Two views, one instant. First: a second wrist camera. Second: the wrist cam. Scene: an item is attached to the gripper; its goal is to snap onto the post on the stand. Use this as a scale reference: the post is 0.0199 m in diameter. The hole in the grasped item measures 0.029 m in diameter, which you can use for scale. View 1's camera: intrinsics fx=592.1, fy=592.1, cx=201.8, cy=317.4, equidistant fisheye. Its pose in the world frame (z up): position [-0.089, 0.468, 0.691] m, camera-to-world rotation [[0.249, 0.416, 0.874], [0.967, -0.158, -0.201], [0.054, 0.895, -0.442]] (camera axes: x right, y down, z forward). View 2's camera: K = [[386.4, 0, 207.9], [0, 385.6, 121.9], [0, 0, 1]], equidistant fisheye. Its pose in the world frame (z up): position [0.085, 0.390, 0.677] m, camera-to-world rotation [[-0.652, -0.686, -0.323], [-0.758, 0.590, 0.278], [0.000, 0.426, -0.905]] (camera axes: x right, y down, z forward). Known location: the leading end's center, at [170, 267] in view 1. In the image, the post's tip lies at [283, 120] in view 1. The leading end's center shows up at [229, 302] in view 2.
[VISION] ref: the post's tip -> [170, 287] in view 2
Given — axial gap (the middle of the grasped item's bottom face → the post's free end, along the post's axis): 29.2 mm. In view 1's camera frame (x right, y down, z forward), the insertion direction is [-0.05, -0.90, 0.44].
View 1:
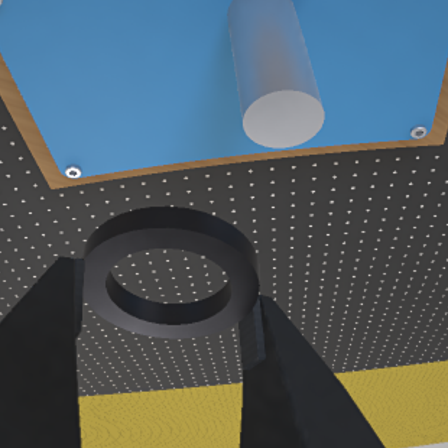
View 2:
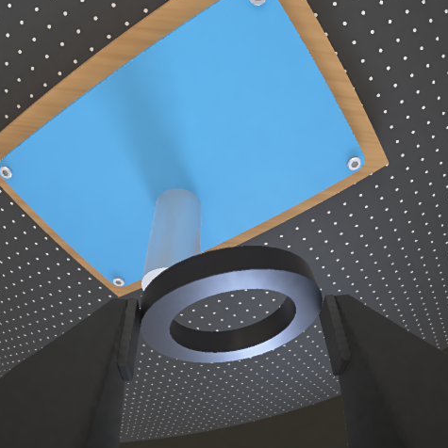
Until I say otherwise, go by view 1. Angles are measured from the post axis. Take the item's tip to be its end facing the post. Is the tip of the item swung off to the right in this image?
Yes.

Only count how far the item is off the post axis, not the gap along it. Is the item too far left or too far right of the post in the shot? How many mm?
Left, 30.4 mm

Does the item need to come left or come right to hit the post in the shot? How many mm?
Right, 30.4 mm

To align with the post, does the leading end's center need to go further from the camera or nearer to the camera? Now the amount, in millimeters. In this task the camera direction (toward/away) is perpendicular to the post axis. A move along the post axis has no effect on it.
15.3 mm nearer

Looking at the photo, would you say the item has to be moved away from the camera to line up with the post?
No

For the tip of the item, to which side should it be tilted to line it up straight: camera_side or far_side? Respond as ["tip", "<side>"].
["tip", "camera_side"]

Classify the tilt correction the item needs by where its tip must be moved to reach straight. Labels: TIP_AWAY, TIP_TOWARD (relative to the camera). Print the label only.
TIP_TOWARD
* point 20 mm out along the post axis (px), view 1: [296, 184]
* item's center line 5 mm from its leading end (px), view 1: [168, 284]
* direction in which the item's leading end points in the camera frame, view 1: [0.03, -0.83, 0.56]
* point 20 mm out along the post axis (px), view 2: [165, 334]
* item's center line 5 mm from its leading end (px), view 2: [232, 319]
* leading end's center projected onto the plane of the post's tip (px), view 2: [225, 224]
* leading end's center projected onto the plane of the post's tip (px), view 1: [167, 172]

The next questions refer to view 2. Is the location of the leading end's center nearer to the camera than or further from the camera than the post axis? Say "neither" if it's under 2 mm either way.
nearer

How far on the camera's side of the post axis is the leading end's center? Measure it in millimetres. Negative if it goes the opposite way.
29.8

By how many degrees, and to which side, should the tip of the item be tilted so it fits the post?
8° to the right

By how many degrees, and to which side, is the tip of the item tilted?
8° to the left
